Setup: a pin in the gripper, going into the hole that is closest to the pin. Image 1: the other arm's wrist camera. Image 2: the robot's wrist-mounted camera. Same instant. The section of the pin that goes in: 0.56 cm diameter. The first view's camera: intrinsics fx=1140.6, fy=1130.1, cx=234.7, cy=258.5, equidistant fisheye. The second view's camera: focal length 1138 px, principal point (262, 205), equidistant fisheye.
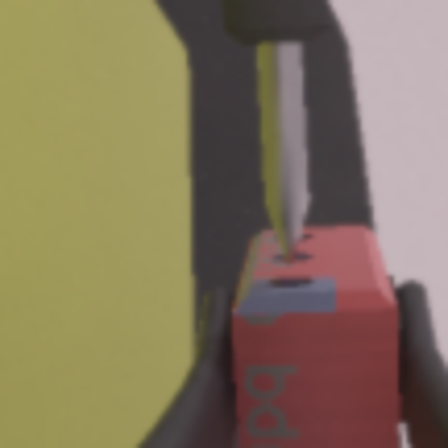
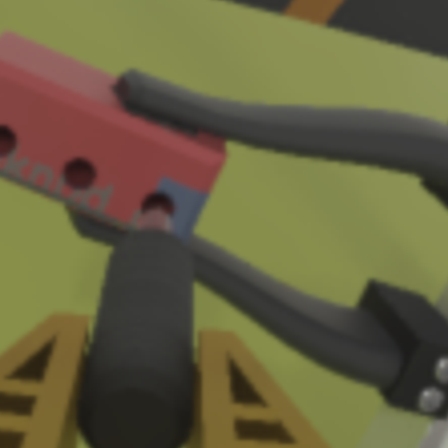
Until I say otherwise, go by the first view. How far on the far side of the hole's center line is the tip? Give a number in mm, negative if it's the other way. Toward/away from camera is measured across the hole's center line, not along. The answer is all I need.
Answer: 0.0
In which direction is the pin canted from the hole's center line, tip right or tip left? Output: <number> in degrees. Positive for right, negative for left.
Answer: 0.0
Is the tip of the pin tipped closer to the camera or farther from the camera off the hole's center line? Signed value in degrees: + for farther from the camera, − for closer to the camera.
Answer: -0.1
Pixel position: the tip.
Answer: (290, 264)
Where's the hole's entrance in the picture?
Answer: (290, 281)
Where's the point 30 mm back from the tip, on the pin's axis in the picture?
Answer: (278, 36)
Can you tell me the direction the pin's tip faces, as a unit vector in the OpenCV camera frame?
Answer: [0.06, 0.98, 0.20]
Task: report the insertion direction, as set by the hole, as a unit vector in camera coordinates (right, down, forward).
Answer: [0.06, 0.98, 0.20]
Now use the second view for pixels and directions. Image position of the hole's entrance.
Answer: (158, 207)
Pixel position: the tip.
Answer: (157, 210)
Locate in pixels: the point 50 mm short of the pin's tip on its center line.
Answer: (145, 315)
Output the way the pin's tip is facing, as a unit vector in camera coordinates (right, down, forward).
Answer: [-0.05, -0.29, 0.96]
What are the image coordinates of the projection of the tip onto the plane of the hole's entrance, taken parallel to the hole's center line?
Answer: (158, 206)
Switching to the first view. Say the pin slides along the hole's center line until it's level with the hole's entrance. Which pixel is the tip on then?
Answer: (290, 281)
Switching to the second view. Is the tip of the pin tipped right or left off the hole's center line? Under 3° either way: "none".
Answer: none
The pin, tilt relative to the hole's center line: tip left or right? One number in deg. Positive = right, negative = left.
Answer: 0.1
